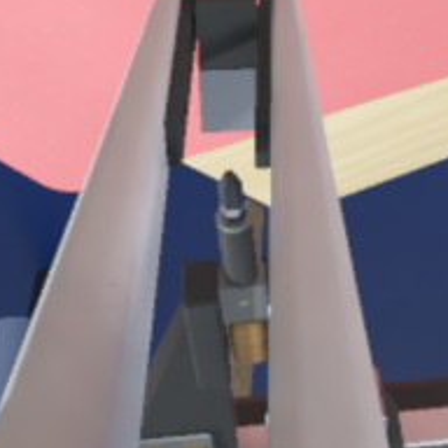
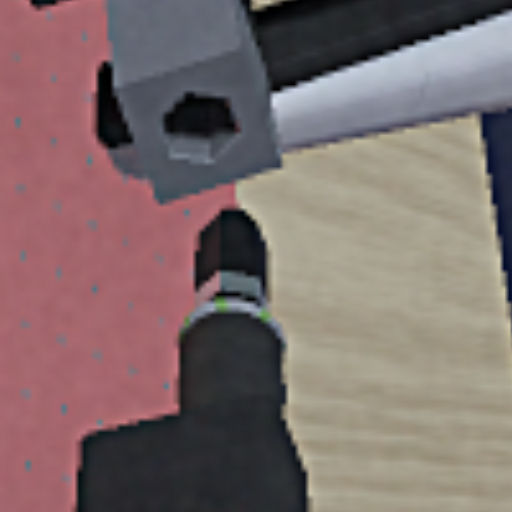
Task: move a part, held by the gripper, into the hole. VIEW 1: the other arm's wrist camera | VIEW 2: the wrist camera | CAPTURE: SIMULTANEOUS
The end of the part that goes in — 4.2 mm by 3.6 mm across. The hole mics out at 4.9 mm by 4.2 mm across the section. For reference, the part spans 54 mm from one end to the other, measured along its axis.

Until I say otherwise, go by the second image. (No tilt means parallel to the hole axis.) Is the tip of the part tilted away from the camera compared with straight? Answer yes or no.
no

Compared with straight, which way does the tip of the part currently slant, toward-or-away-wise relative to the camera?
Toward the camera

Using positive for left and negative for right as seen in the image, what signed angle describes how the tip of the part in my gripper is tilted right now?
-6°

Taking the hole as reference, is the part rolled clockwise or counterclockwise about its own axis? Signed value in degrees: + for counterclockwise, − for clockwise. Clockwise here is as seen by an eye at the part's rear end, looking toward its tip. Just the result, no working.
0

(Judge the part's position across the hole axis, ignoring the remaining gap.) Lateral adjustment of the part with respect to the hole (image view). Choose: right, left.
Left

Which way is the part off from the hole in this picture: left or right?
right

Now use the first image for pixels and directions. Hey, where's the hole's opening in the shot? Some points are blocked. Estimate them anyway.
(228, 115)

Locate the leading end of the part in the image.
(228, 173)

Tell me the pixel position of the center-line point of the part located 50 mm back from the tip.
(249, 339)

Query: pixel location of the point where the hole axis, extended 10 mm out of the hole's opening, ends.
(229, 162)

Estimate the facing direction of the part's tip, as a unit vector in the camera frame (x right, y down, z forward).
[-0.05, -0.77, -0.64]

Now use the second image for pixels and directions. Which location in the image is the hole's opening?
(199, 128)

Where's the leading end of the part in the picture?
(232, 219)

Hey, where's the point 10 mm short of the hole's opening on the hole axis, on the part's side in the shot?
(211, 214)

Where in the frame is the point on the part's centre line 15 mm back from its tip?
(231, 390)

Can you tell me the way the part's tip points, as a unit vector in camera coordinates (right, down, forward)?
[0.00, -0.56, 0.83]

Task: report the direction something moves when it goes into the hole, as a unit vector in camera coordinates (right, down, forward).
[-0.09, -0.47, 0.88]

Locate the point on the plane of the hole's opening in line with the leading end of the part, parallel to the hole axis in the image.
(216, 119)

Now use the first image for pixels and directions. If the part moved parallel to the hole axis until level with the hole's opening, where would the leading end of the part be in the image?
(227, 120)
